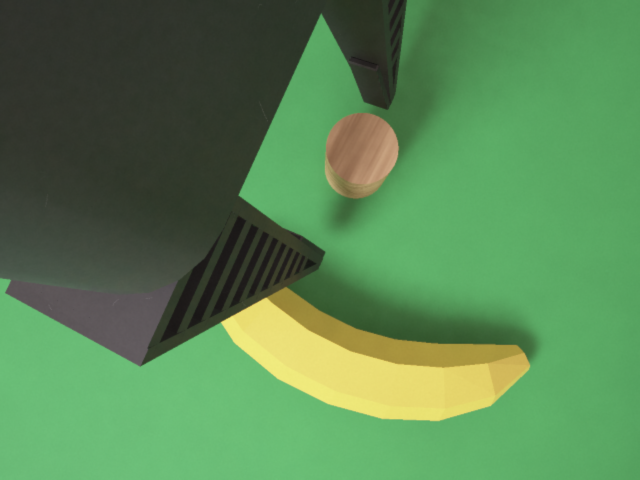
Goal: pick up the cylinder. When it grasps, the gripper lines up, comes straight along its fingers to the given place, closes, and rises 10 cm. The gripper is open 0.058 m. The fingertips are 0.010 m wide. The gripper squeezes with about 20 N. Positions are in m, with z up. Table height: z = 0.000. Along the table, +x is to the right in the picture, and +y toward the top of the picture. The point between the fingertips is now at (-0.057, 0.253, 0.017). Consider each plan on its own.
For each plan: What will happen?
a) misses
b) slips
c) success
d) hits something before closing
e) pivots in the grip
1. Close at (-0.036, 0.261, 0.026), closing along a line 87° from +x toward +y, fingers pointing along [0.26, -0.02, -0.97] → b
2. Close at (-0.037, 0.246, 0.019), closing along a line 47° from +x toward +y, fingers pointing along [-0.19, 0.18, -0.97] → a
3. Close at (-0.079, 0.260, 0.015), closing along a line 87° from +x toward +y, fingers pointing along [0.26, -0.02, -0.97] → a
